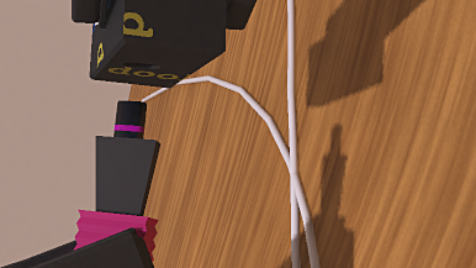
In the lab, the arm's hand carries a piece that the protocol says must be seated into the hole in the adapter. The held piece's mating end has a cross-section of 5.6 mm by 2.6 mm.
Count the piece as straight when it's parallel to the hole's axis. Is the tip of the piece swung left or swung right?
It's swung right.
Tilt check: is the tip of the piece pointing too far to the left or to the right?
right
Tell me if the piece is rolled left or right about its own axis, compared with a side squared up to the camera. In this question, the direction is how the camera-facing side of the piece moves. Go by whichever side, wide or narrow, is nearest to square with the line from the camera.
left
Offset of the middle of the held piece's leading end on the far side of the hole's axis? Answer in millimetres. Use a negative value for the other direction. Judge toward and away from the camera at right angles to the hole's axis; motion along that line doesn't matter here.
0
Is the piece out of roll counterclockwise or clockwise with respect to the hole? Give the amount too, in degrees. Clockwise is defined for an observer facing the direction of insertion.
28° counterclockwise
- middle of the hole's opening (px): [141, 66]
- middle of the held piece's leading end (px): [132, 102]
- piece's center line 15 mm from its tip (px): [123, 183]
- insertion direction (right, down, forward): [0.07, -0.99, 0.12]
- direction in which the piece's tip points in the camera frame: [0.12, -0.98, 0.13]
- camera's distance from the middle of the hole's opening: 12.1 cm
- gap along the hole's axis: 7 mm
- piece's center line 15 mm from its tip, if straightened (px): [127, 184]
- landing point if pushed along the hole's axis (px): [134, 65]
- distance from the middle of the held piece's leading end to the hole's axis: 1 mm
